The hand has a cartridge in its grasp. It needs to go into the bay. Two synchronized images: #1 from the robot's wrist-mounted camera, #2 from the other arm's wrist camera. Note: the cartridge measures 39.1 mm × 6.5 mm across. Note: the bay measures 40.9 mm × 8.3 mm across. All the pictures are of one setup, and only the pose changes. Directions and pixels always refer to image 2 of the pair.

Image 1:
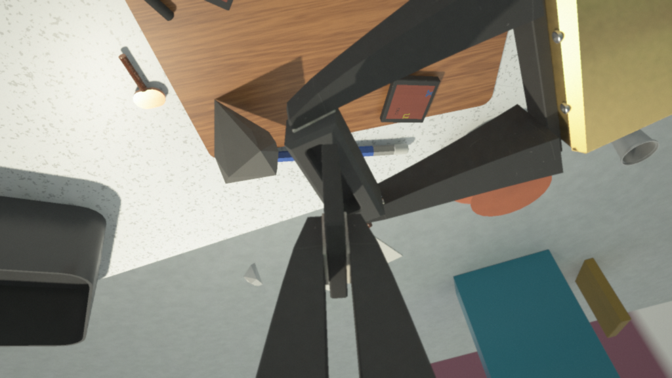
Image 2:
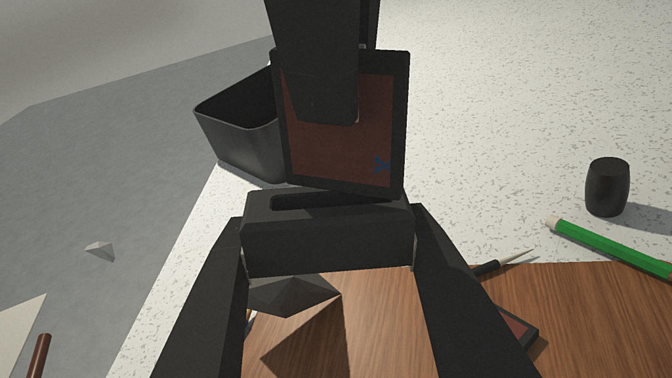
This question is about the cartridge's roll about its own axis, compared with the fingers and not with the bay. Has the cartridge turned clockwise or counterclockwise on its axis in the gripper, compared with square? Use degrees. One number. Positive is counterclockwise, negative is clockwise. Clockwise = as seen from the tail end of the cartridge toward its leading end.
0
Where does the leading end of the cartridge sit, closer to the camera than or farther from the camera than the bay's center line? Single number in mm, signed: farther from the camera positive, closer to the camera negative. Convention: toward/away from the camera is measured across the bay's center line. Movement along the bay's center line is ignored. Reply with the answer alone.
0
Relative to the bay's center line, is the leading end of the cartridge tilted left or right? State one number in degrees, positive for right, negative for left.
0
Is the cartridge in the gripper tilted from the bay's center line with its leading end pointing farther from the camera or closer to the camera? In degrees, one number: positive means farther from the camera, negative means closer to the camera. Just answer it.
0
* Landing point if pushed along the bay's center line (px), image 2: (343, 197)

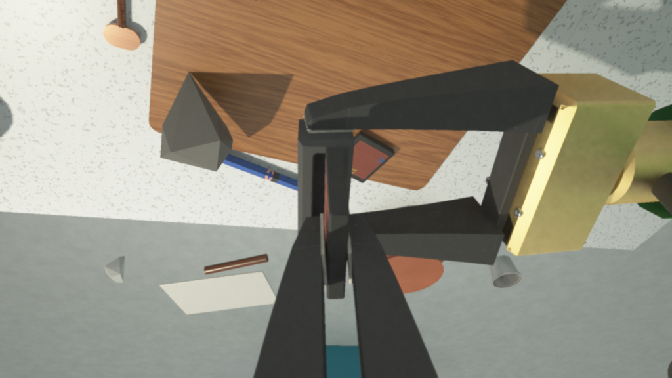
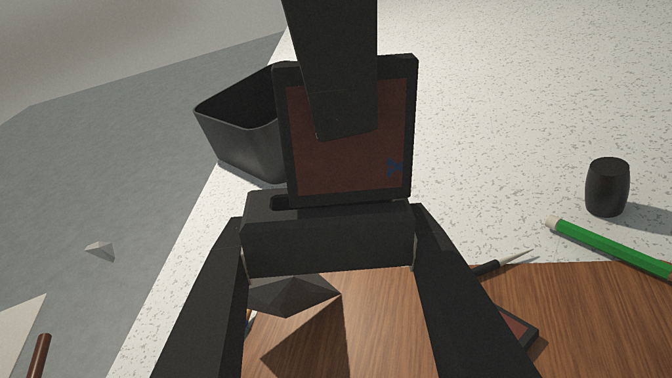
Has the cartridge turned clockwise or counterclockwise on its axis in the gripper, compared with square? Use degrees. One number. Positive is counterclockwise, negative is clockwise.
-5
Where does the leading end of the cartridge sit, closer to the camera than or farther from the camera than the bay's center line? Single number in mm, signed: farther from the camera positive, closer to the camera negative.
-4
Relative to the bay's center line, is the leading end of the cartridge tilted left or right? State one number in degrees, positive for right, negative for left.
0
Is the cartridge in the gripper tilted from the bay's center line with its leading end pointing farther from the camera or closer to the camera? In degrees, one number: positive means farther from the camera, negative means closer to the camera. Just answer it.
0
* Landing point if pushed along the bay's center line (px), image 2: (350, 203)

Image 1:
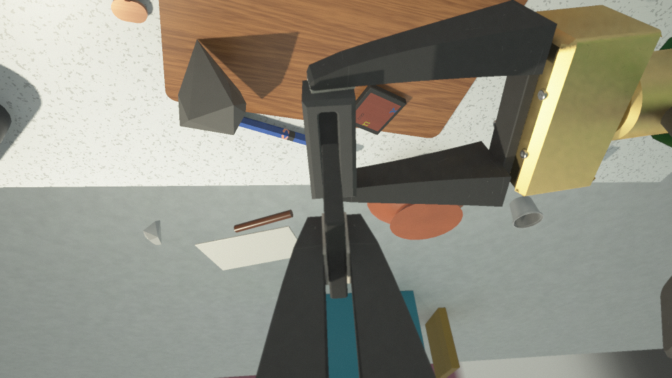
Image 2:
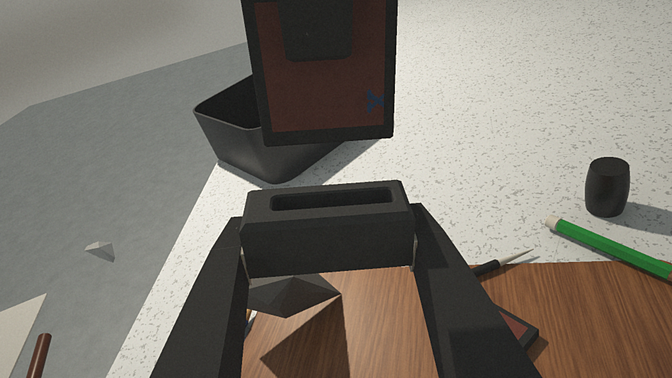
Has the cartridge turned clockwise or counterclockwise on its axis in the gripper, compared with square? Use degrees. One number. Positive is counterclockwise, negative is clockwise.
0
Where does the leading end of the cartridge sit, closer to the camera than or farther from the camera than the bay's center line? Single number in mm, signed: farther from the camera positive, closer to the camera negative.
0
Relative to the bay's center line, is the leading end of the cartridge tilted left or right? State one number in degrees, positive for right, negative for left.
0
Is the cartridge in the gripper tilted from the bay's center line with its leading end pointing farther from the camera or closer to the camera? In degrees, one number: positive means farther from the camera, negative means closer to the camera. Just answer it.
0
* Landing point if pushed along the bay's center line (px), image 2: (332, 198)

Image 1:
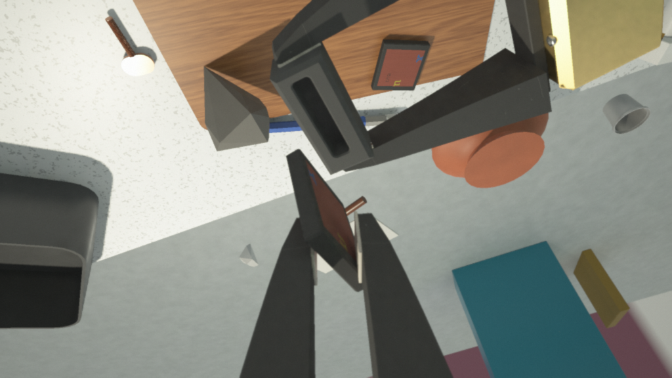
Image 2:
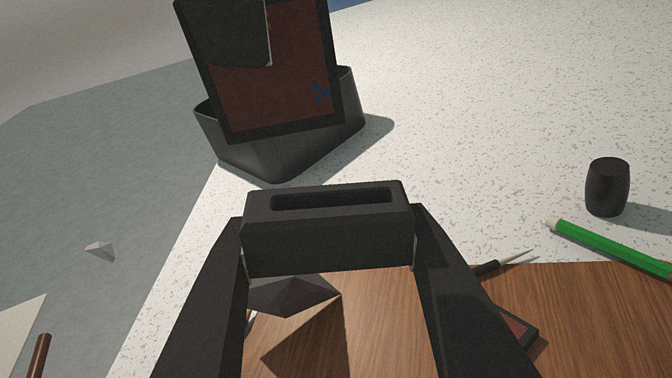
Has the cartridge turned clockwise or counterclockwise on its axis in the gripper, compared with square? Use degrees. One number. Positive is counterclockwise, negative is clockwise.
25
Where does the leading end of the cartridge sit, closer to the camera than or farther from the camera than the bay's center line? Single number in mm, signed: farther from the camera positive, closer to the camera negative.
11
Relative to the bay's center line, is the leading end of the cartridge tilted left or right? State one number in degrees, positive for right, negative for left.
6
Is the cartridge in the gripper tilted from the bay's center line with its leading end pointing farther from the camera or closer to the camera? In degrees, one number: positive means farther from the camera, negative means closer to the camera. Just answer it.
7
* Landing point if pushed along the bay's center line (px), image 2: (293, 184)
